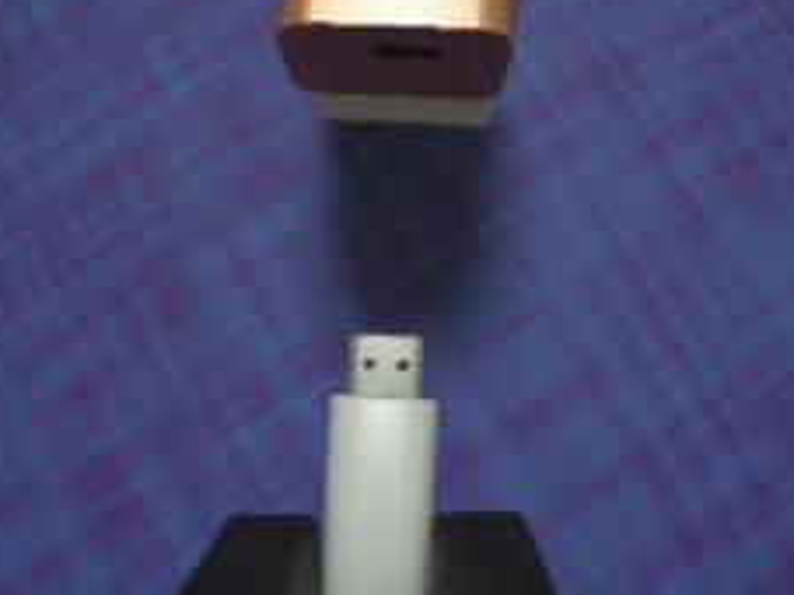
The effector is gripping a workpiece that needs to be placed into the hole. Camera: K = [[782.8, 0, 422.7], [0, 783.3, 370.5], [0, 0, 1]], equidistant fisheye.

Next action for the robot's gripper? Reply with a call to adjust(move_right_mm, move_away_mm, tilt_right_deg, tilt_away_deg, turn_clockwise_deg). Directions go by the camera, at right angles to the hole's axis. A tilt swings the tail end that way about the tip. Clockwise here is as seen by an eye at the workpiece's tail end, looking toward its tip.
adjust(0.3, 0.0, 0, 0, 0)
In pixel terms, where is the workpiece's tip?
x=387, y=335
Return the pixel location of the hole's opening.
x=407, y=52
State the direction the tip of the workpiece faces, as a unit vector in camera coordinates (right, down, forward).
[0.05, -1.00, 0.05]
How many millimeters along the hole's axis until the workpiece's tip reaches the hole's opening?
34.6 mm
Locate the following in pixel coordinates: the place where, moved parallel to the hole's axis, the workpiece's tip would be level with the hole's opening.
x=404, y=52
